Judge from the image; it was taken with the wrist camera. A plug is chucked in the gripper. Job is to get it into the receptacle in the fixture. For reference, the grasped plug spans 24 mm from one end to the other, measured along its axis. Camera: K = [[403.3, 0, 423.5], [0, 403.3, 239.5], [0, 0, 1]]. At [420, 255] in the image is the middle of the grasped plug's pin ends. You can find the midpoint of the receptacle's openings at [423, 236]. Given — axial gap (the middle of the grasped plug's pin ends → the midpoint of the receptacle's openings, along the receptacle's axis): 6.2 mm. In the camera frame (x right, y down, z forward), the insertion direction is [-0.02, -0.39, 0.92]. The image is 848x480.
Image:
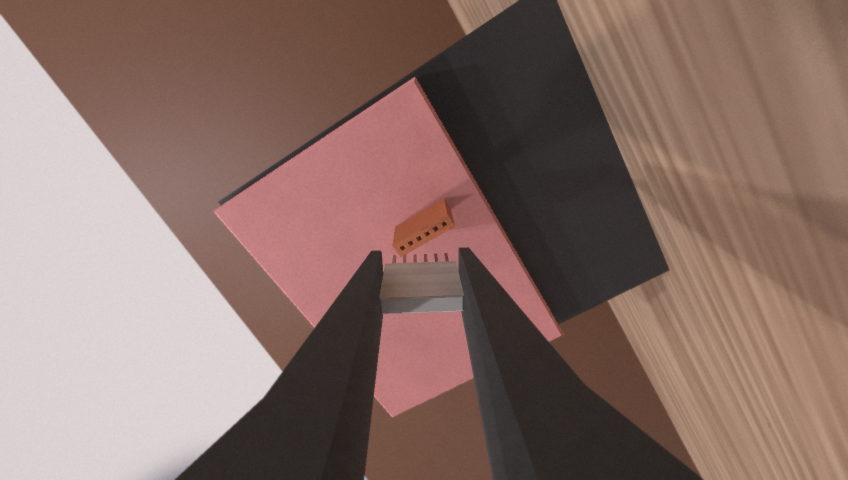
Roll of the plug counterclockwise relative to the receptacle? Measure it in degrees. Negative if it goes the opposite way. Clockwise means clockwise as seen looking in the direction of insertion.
-30

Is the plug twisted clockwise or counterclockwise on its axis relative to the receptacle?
clockwise

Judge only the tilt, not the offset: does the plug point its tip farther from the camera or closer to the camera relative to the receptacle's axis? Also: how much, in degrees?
farther, 2°

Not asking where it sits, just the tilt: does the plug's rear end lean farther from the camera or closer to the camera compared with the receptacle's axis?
closer

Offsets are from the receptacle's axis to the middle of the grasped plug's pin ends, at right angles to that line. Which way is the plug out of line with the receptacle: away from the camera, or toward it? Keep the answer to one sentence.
It is out of line away from the camera.
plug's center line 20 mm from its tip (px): [421, 294]
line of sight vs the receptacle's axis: 22°
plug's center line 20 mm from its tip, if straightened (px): [421, 297]
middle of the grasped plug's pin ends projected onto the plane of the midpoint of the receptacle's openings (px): [420, 245]
